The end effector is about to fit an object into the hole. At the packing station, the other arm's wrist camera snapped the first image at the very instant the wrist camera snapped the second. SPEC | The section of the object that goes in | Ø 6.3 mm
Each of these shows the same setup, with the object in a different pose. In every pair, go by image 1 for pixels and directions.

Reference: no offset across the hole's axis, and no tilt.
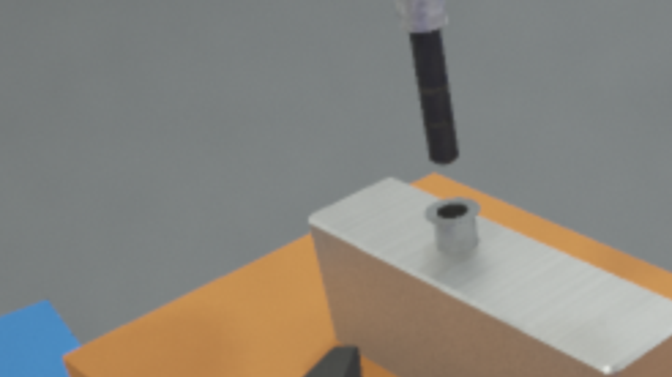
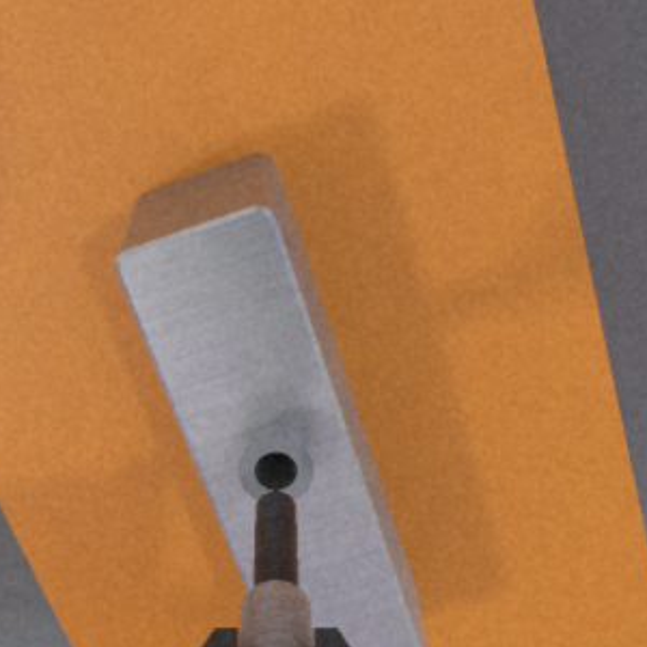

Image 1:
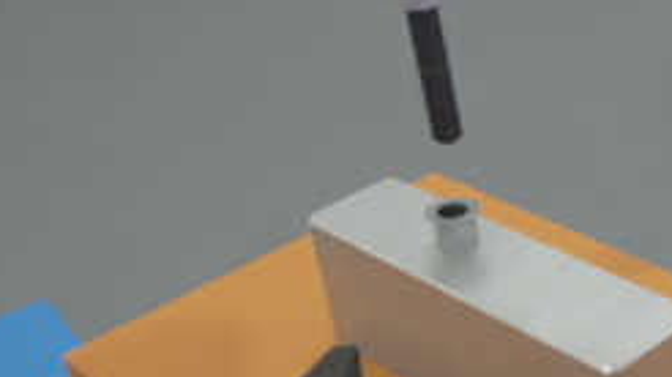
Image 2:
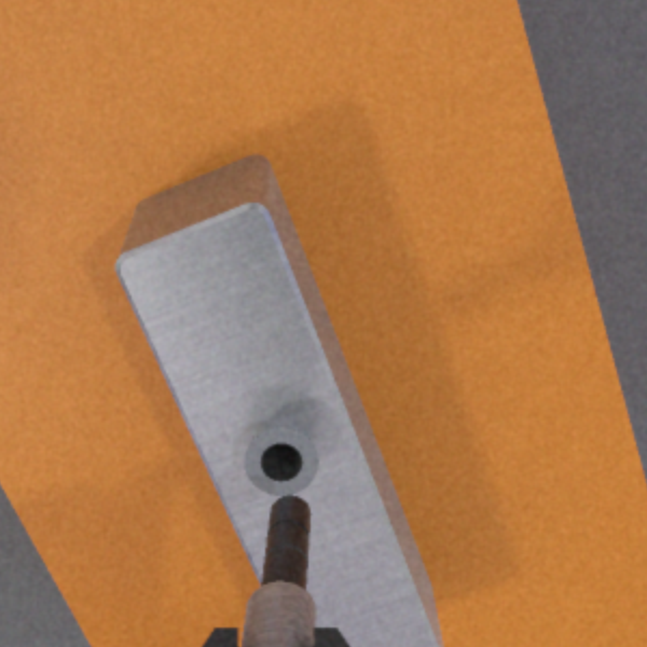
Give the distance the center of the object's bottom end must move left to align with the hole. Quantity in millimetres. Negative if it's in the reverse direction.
1.5

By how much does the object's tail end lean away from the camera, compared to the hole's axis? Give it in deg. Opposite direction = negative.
-1

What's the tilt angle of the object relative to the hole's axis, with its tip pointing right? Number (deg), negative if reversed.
3

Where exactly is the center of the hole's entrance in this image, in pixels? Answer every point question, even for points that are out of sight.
(452, 211)

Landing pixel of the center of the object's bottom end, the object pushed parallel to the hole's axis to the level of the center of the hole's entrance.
(459, 210)

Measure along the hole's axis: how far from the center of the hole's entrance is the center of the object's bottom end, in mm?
16.8 mm
